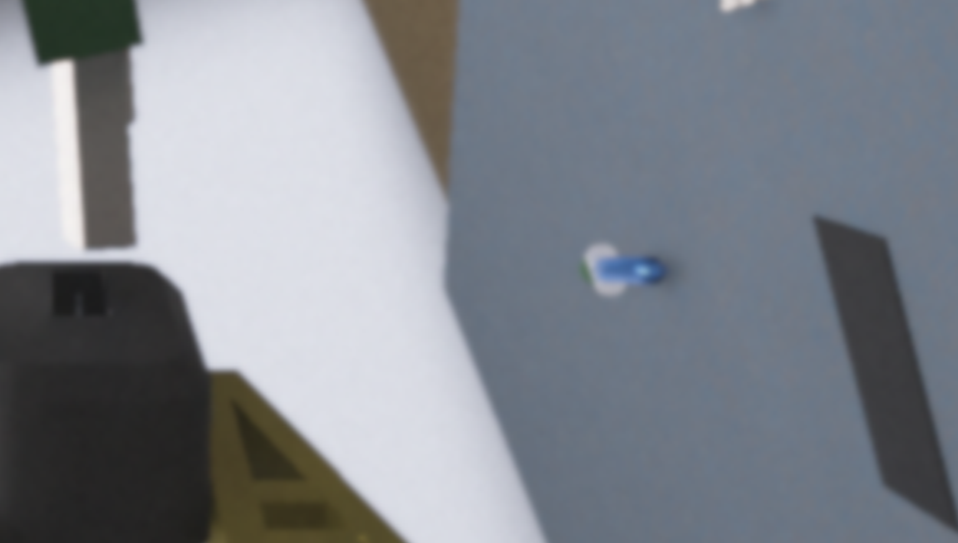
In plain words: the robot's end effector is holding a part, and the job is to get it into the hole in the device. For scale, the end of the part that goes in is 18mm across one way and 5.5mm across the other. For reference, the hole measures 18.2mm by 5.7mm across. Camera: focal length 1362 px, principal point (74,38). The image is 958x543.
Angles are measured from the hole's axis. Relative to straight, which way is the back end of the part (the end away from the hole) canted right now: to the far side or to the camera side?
Far side

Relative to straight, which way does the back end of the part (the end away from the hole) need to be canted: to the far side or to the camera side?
Camera side

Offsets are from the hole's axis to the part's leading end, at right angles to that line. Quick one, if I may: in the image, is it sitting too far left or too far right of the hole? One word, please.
right

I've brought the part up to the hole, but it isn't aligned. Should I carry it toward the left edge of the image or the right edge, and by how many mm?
The left edge, 2.0 mm

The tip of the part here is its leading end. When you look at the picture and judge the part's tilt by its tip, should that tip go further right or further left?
The tip should go further left.

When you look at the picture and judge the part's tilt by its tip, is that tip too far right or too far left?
The tip is too far right.

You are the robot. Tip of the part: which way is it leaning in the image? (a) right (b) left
a
